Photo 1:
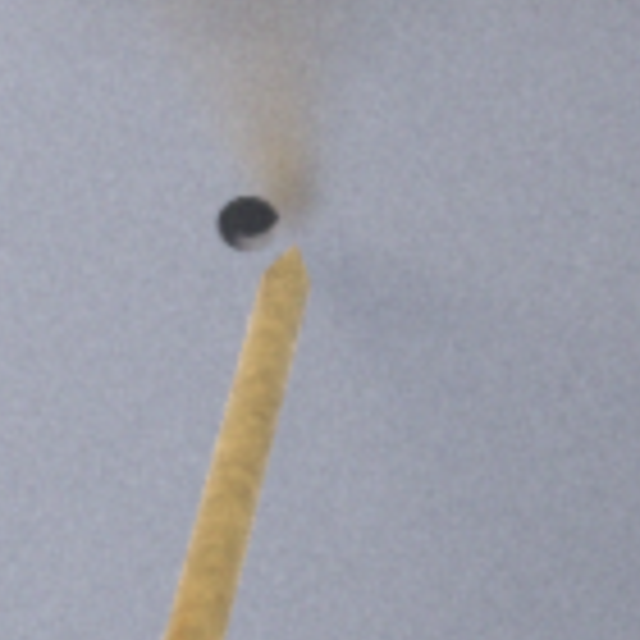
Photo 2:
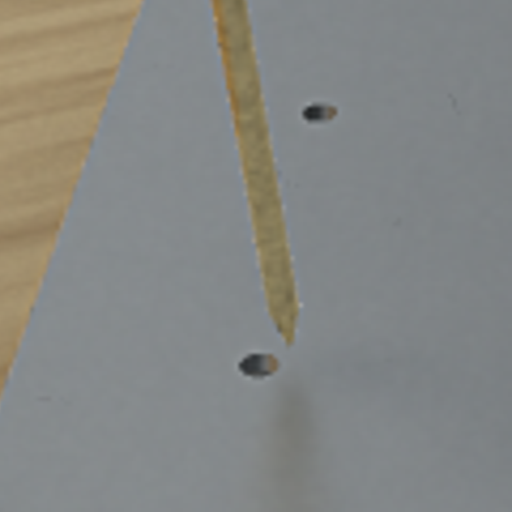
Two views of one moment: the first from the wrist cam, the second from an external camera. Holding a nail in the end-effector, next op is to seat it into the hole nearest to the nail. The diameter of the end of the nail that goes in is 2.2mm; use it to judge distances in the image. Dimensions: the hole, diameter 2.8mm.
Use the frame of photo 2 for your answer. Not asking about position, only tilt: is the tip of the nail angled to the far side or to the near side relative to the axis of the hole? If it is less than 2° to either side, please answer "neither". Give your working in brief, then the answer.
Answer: If it were straight, the nail would be seen about 54° from end-on
It's seen about 50° from end-on
Its rear end leans 54 - 50 = 4° to the near side, so its tip points to the far side
Answer: Far side

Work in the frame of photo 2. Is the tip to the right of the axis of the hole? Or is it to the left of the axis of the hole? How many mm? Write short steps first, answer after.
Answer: Tip at [290, 345], hole at [259, 365]
Gap along the axis ≈ 1.3 mm
Pushed straight in, it lands at [291, 360]
Its miss has a component of 31.7 px right
Scale that way ≈ 14.42 px/mm
Offset = 31.7 / 14.42 = 2.2 mm
Answer: Right, 2.2 mm

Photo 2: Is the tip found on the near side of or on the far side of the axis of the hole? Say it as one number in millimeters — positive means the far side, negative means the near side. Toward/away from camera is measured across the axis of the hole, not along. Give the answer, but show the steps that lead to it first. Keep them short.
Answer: Photo 2: tip at [290, 345], hole at [259, 365]
Photo 1: tip at [295, 247], hole at [248, 224]
Let g be the gap along the axis, d the offset away from photo 2's camera, and s the offset to the right in photo 2
s ≈ 2.2 mm
In photo 2 it looks 1.2 mm out along the axis: 0.81 g + 0.59 d = 1.2
In photo 1 it looks 0.9 mm out along the axis: 0.44 g - 0.85 d + 0.29 s = 0.9
Solving: g = 1.2 mm, d = 0.3 mm
Answer: 0.3

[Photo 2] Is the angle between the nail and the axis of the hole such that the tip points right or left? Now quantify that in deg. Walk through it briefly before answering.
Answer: Tip at [290, 345]
20 mm back along its center line: [248, 113]
If it were straight, that would be at [273, 98]
The difference has a component of 25.9 px left
At about 15.3 px/mm, that's 25.9 / 15.3 = 1.7 mm
Its rear end leans asin(1.7 / 20) = 5° that way, so its tip points right
Answer: Right, 5°
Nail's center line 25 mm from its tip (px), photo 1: [215, 559]
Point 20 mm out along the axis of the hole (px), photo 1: [233, 446]
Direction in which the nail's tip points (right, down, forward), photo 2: [0.07, 0.79, 0.60]
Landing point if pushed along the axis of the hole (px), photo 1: [295, 235]

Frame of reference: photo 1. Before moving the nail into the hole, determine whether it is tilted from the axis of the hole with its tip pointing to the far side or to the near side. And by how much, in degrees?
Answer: Near side, 2°
